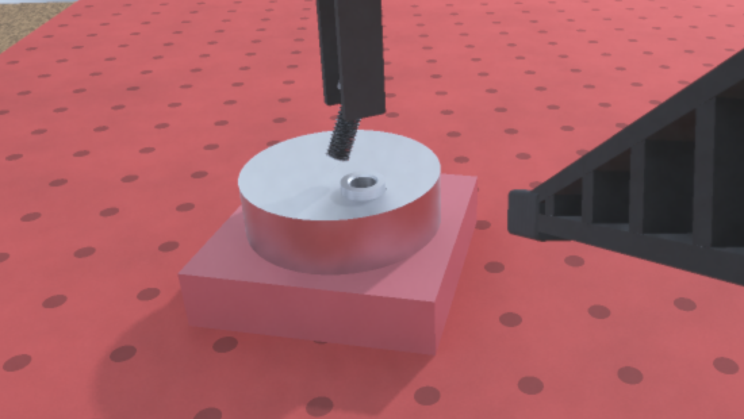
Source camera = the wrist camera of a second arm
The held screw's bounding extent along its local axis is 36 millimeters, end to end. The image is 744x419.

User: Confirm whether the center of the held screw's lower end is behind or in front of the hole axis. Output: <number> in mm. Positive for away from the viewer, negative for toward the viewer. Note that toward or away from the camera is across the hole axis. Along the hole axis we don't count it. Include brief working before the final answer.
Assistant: Tip at [337, 157], hole at [362, 180]
Gap along the axis ≈ 5.9 mm
Pushed straight in, it lands at [338, 170]
Its miss has a component of 12.1 px away from the viewer
Scale that way ≈ 1.14 px/mm
Offset = 12.1 / 1.14 = 10.6 mm
Answer: 10.6

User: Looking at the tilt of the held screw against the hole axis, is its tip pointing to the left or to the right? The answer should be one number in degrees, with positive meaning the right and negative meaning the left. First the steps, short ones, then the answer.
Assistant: Tip at [337, 157]
10 mm back along its center line: [344, 134]
If it were straight, that would be at [335, 134]
The difference has a component of 8.8 px to the right
At about 2.56 px/mm, that's 8.8 / 2.56 = 3.4 mm
Its rear end leans asin(3.4 / 10) = 20° that way, so its tip points to the left
Answer: -20

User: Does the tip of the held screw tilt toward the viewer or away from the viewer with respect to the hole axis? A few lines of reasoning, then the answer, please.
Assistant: If it were straight, the held screw would be seen about 65° from end-on
It's seen about 76° from end-on
Its rear end leans 76 - 65 = 11° away from the viewer, so its tip points toward the viewer
Answer: toward
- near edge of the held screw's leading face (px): [338, 160]
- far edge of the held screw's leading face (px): [336, 154]
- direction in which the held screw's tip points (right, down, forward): [-0.31, 0.93, 0.21]
